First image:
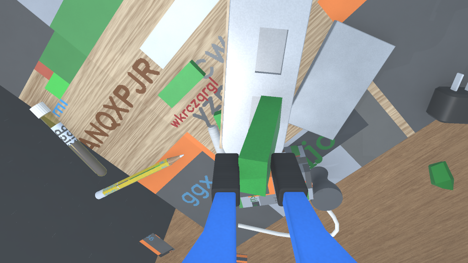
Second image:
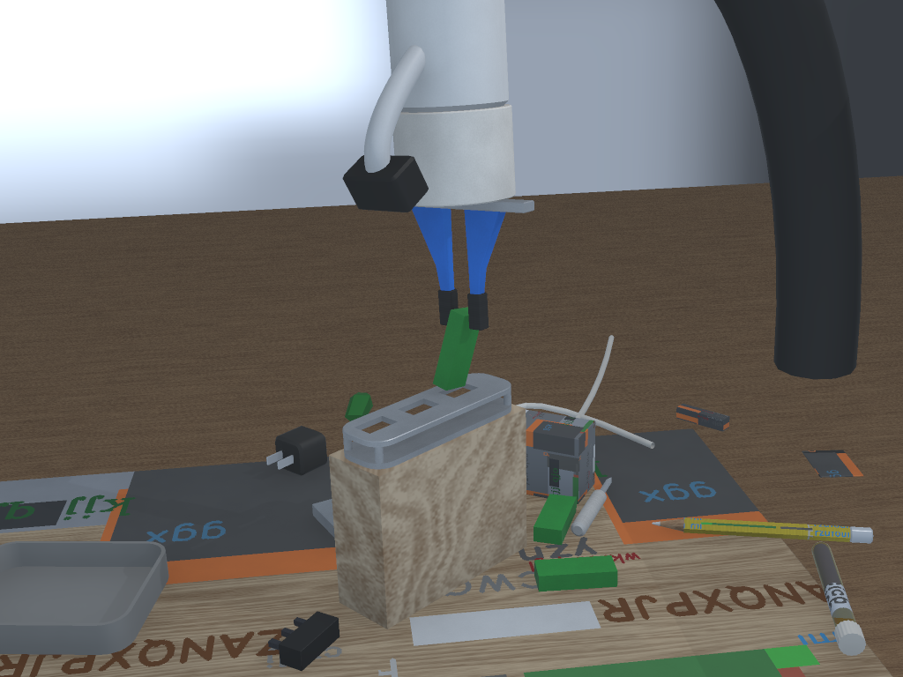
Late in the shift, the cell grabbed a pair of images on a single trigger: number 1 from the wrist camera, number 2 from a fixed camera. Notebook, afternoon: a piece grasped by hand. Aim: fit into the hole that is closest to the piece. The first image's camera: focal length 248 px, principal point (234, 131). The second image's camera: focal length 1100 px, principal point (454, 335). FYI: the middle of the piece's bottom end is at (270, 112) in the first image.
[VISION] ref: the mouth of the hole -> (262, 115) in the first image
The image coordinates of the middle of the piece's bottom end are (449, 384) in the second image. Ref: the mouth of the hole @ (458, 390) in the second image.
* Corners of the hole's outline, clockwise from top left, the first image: (252, 96), (277, 98), (271, 133), (248, 131)
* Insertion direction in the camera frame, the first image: [0.07, -0.46, 0.88]
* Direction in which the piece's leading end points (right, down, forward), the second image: [-0.23, 0.92, 0.31]
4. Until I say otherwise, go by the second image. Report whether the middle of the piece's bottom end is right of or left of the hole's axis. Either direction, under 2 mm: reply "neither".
Left
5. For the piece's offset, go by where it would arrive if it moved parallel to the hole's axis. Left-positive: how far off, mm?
6 mm
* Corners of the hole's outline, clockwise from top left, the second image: (438, 392), (462, 382), (478, 387), (454, 397)
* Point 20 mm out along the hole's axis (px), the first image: (263, 131)
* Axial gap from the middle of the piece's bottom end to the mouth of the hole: 4 mm
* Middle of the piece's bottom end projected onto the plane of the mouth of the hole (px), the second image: (449, 390)
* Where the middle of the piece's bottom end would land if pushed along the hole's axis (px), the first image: (270, 109)
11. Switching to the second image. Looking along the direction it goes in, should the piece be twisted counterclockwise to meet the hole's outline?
No.
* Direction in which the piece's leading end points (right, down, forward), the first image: [0.26, -0.58, 0.77]
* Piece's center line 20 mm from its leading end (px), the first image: (264, 133)
